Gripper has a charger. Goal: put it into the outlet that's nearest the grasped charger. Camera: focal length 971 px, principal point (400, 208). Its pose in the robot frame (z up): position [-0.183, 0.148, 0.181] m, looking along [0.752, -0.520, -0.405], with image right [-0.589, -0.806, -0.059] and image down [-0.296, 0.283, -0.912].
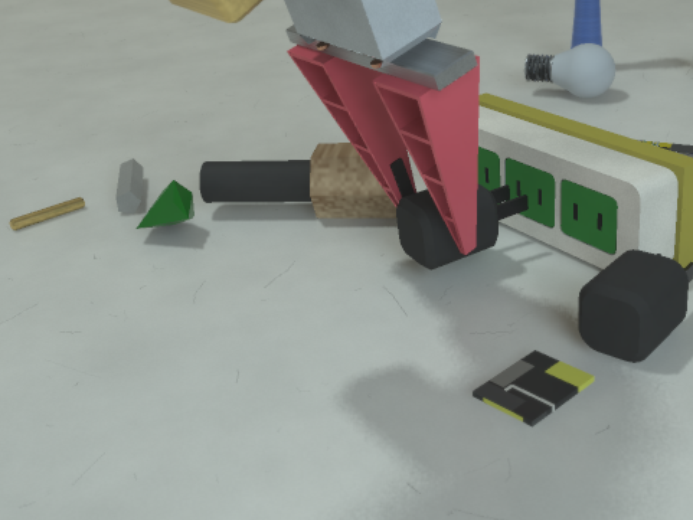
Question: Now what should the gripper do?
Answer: Swing the charger's rear end 8° towards the camera, pivoting on its tip. Shift the charger 0.9 mm away from the camera. Then guide it straight in.
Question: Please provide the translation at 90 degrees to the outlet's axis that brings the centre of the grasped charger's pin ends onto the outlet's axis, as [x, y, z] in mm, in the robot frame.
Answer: [0.7, 0.0, -0.5]
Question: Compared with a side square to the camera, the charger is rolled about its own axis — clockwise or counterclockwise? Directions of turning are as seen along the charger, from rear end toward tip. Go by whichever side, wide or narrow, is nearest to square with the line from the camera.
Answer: clockwise
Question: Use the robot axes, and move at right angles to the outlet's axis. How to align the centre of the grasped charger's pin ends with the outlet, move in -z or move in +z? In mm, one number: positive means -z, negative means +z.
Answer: 0.5
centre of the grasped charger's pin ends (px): (518, 196)
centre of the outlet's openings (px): (529, 192)
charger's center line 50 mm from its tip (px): (412, 235)
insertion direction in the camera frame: [0.81, -0.28, 0.52]
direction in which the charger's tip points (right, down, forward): [0.87, -0.30, 0.40]
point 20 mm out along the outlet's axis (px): (492, 206)
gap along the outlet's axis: 6.6 mm
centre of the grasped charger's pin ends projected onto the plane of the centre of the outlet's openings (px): (530, 192)
